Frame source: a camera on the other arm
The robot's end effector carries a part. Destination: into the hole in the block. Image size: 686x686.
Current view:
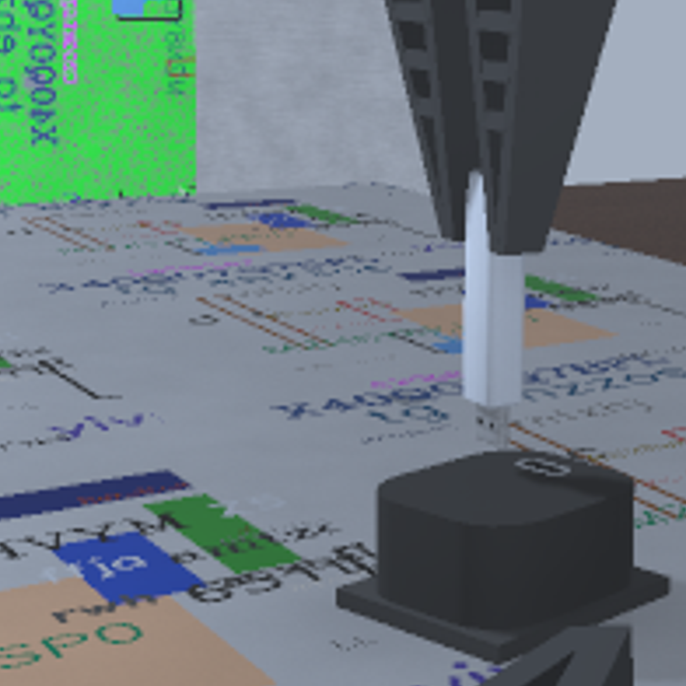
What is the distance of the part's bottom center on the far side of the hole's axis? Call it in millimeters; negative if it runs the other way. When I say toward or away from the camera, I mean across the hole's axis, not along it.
-1.9
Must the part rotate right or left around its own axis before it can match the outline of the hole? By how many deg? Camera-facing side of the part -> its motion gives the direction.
Can't tell exactly from this view: somewhere between 1° left and 31° right. A closer look or another angle would help.
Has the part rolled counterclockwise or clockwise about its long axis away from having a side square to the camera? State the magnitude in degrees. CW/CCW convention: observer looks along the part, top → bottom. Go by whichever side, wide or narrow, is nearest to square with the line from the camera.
Can't tell exactly from this view: somewhere between 19° counterclockwise and 51° counterclockwise. A closer look or another angle would help.
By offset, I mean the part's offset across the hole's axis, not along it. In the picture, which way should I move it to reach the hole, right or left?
right
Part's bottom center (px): (492, 441)
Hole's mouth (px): (543, 467)
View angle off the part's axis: 74°
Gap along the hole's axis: 5.2 mm
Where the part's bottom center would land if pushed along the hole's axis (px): (491, 471)
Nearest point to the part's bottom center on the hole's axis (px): (543, 437)
